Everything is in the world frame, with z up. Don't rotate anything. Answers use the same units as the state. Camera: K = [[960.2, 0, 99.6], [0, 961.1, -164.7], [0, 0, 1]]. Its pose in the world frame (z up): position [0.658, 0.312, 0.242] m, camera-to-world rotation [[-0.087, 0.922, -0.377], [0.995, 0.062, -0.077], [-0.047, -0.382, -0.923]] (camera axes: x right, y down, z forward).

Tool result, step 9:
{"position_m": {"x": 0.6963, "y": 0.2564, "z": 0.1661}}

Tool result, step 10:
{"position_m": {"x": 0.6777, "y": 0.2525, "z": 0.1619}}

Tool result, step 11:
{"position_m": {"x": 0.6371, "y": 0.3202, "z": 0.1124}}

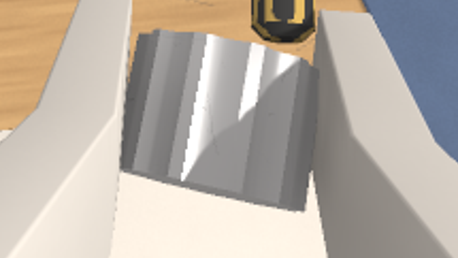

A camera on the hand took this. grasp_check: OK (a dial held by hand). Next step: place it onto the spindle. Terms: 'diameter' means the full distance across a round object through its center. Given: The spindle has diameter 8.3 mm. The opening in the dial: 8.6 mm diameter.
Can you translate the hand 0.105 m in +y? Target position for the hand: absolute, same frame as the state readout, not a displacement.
{"x": 0.6371, "y": 0.4252, "z": 0.1124}
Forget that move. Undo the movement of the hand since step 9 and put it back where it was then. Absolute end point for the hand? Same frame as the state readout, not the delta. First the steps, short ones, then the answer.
Now at {"x": 0.6371, "y": 0.3202, "z": 0.1124}
Move by {"x": 0.0592, "y": -0.0638, "z": 0.0537}
x: 0.6371 + 0.0592 = 0.6963
y: 0.3202 - 0.0638 = 0.2564
z: 0.1124 + 0.0537 = 0.1661
Answer: {"x": 0.6963, "y": 0.2564, "z": 0.1661}
